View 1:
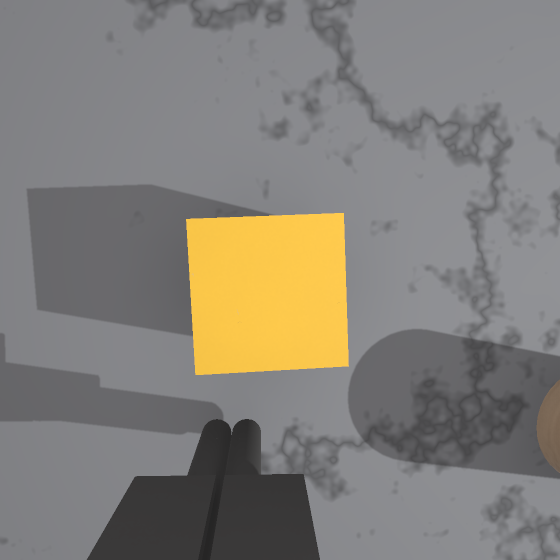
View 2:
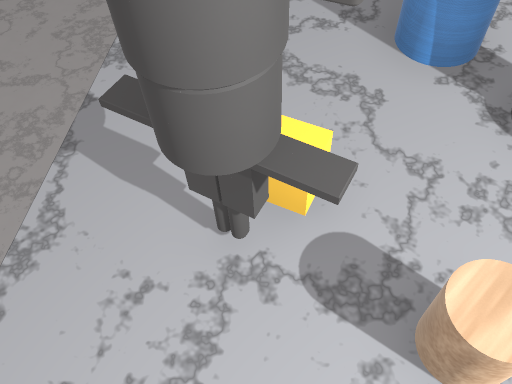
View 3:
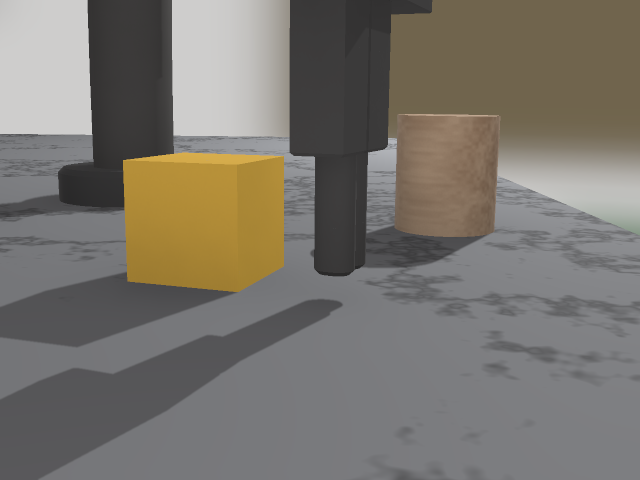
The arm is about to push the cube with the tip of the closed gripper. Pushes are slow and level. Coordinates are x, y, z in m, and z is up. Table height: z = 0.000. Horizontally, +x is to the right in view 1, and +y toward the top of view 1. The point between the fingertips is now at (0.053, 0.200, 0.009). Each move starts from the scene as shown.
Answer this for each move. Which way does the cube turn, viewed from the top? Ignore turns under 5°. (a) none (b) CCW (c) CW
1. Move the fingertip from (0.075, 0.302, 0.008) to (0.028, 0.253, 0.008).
b
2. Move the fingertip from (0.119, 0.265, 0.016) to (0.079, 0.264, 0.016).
b
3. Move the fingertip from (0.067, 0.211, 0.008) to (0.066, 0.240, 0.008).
a
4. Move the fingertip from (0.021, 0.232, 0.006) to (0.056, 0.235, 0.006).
b
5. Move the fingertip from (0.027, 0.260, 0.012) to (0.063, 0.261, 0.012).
c
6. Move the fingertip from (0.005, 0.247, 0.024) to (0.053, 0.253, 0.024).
a
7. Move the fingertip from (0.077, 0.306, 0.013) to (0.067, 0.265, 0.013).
a
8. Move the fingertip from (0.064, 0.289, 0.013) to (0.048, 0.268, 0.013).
b
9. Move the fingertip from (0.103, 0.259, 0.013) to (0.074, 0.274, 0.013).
b
